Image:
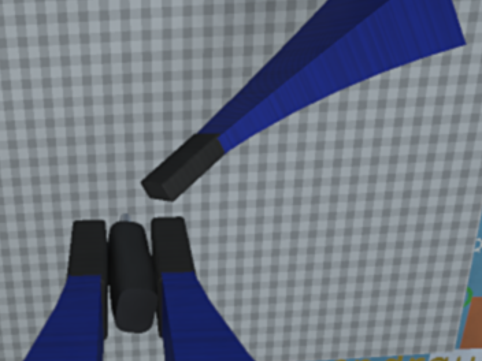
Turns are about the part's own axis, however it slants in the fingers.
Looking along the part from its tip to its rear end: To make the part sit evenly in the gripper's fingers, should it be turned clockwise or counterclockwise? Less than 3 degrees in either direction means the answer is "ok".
clockwise
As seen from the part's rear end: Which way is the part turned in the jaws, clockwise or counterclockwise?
clockwise
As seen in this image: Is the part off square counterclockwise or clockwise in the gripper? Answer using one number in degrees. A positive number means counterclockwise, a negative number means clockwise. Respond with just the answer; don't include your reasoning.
-11
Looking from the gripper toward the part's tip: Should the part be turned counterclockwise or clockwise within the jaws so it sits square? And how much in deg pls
counterclockwise, 11 degrees
